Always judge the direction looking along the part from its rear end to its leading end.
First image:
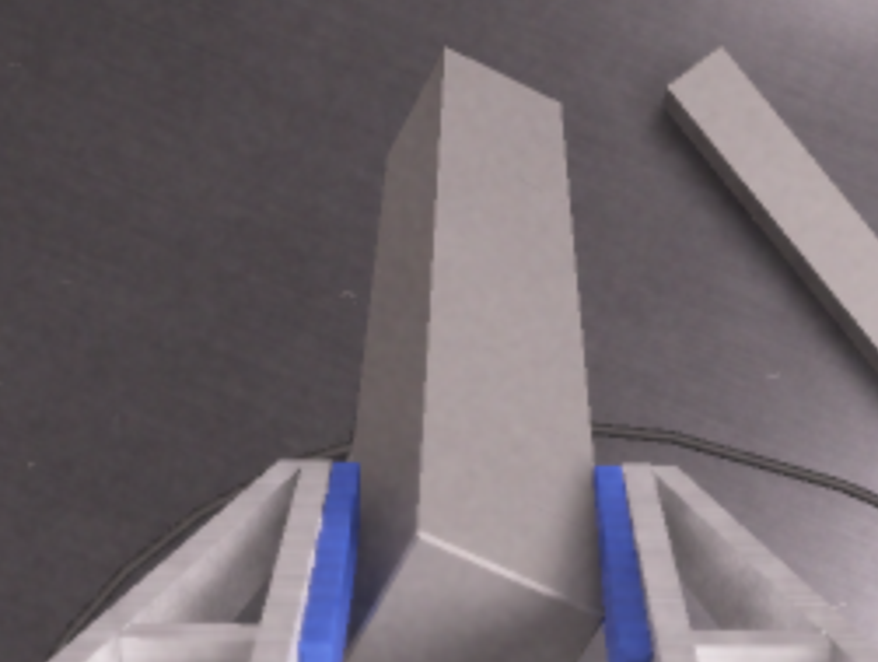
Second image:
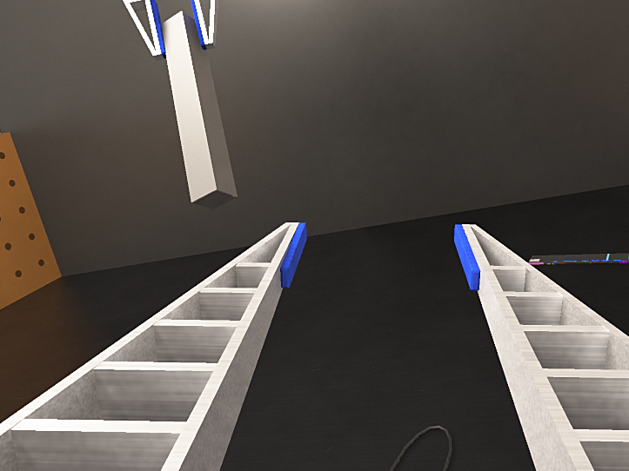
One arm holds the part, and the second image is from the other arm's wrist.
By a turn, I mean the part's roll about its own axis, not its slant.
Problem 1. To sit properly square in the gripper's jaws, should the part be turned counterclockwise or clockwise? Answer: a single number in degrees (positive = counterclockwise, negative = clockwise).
+27
